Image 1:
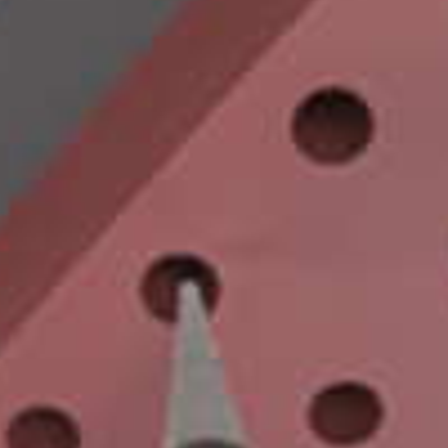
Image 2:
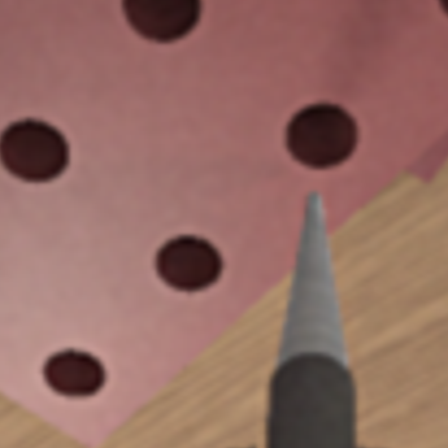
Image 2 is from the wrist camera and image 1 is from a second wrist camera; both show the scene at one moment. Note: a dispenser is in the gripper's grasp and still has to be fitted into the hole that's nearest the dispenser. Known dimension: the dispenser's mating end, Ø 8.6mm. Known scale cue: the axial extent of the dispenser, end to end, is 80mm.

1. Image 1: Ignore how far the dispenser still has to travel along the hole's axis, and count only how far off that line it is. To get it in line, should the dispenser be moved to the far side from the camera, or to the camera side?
To the far side from the camera, 4.2 mm.
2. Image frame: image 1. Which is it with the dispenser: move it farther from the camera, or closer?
Move it farther from the camera, 4.2 mm.
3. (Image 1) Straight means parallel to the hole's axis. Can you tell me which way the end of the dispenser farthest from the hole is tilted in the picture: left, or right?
Right
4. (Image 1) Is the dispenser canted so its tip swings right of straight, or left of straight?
Left
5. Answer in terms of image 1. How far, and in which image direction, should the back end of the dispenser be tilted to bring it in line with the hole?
2° to the left
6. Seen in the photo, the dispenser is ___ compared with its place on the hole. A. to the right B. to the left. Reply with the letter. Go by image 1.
A
